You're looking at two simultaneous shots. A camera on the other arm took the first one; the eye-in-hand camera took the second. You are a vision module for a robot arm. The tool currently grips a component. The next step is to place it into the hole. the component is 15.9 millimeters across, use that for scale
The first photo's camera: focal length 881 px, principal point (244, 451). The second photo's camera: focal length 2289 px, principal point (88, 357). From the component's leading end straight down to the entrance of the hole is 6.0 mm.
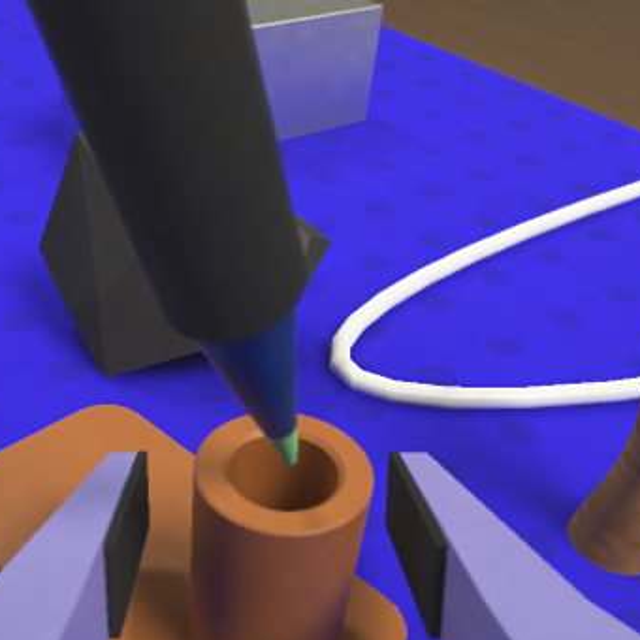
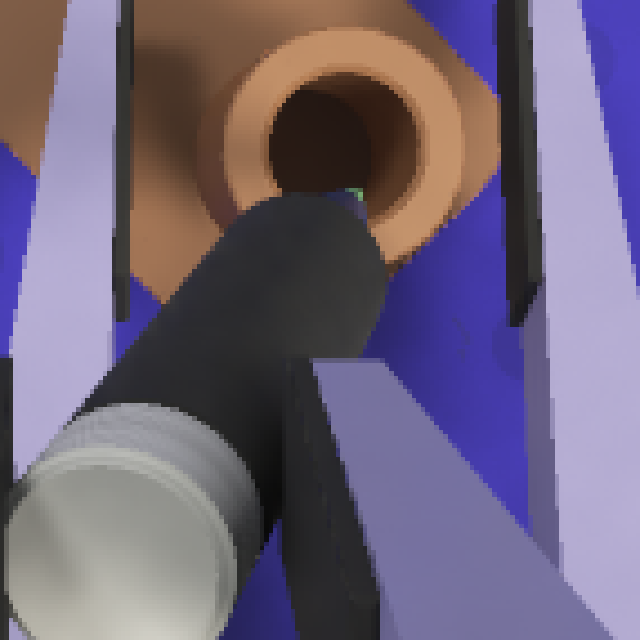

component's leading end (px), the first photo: (291, 460)
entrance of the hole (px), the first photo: (284, 467)
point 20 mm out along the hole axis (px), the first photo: (298, 354)
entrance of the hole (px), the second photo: (345, 148)
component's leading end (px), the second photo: (354, 194)
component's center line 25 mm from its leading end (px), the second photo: (315, 253)
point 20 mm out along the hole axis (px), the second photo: (374, 141)
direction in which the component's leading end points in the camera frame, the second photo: [0.25, -0.29, 0.92]
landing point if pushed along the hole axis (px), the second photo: (346, 195)
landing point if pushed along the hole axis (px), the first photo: (286, 491)

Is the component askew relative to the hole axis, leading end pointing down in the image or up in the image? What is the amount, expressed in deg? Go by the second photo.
14° up

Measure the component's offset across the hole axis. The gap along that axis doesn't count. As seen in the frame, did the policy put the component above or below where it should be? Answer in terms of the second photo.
Below

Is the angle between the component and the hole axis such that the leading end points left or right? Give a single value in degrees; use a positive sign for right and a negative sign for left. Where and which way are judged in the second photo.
16

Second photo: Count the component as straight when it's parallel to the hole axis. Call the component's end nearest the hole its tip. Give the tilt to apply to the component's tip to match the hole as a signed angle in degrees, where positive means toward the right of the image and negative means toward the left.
-16°

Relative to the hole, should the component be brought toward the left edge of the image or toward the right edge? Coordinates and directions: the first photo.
It should be brought toward the left edge.

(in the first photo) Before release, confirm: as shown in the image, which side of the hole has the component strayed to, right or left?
Right
